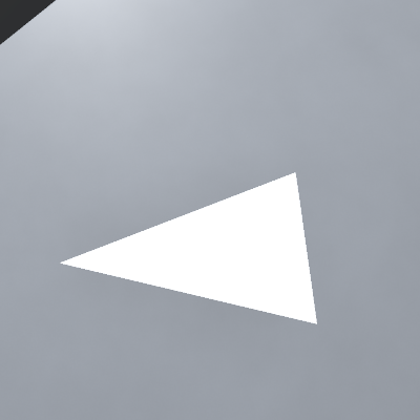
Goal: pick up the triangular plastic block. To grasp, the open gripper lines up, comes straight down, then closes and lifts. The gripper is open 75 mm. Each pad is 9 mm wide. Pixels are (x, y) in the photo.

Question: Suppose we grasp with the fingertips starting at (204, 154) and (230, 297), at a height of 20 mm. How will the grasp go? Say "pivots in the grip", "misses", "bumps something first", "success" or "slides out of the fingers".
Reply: bumps something first
